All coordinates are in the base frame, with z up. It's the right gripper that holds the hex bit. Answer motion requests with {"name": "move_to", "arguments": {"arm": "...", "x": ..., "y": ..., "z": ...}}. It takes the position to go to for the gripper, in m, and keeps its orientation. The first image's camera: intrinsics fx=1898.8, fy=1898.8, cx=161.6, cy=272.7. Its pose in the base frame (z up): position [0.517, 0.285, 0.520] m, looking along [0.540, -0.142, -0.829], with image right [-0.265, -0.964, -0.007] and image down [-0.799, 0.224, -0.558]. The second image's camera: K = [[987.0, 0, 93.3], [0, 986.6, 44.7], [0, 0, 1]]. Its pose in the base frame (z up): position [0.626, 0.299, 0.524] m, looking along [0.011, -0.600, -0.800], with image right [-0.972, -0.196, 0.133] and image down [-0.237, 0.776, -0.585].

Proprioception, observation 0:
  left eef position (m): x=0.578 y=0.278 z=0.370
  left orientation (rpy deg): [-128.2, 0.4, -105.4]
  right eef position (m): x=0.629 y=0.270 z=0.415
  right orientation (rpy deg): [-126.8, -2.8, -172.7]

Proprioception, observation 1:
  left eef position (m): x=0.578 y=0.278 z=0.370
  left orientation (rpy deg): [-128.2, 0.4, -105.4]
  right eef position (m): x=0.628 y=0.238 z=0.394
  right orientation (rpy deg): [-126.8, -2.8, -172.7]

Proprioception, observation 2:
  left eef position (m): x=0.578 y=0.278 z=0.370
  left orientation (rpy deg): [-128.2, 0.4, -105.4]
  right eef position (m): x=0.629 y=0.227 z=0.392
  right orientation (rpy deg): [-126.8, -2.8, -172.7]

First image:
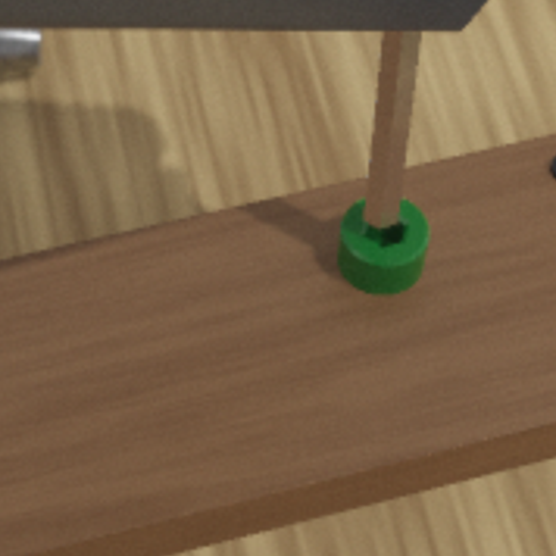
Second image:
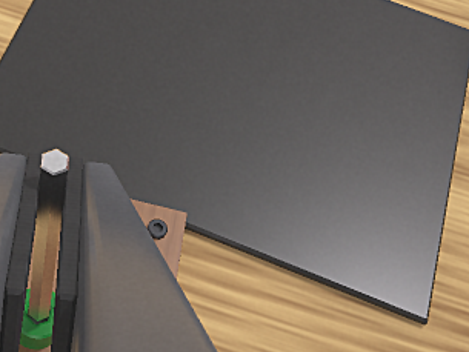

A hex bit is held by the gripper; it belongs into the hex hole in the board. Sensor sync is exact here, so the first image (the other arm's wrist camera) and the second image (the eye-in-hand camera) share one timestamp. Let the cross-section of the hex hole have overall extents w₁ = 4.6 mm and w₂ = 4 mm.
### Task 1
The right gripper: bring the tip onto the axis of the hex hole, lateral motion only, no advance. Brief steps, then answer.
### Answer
Now at x=0.629 y=0.227 z=0.392
Move by x=0.000 y=-0.001 z=0.000
x: 0.629 + 0.000 = 0.629
y: 0.227 - 0.001 = 0.226
z: 0.392 + 0.000 = 0.392
=> {"name": "move_to", "arguments": {"arm": "right", "x": 0.629, "y": 0.226, "z": 0.392}}
